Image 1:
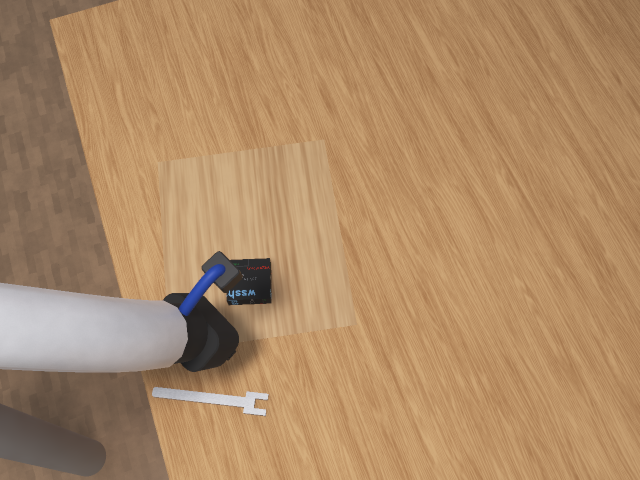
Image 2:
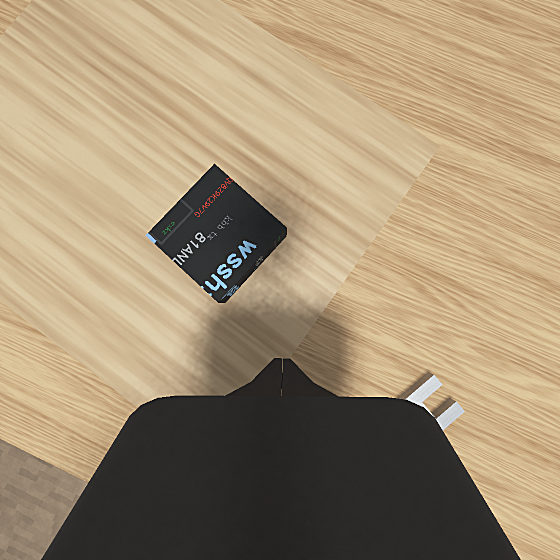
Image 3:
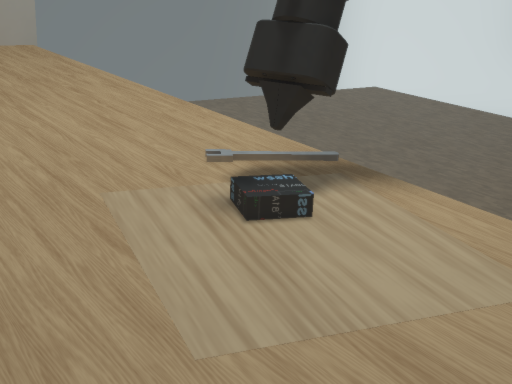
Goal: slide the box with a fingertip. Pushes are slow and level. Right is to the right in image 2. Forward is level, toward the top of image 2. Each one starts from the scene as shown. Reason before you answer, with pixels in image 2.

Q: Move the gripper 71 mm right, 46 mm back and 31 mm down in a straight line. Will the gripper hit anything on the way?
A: Path of the gripper's tip: (282, 366) to (407, 438)
Height above the table: 56 mm to 25 mm
Nothing is in the way.
Answer: No

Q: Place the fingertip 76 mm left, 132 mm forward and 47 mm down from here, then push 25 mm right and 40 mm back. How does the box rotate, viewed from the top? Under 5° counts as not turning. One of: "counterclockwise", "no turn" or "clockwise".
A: Center of mass: (220, 235)
Path: (169, 154) to (205, 212)
The line of the push goes through the center of mass.
That leaves almost no lever to turn it.
Answer: no turn

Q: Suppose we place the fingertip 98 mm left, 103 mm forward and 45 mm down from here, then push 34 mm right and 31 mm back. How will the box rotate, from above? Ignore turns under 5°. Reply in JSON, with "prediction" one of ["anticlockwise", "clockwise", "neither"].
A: Center of mass: (220, 235)
Path: (134, 194) to (184, 240)
Looking along the push, its line passes 18 mm right of the center of mass.
Pushing on the right turns it counterclockwise.
Answer: {"prediction": "anticlockwise"}

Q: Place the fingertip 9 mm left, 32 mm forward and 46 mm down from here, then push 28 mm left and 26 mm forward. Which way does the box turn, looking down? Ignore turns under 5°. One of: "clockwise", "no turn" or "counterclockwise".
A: Center of mass: (220, 235)
Path: (268, 301) to (225, 261)
Looking along the push, its line passes 10 mm left of the center of mass.
Pushing on the left turns it clockwise.
Answer: clockwise
